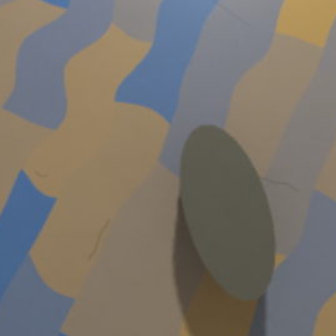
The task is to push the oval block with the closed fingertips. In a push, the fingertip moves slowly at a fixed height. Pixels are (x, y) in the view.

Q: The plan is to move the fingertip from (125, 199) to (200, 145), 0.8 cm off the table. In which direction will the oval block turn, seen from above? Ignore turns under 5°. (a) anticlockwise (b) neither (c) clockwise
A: c
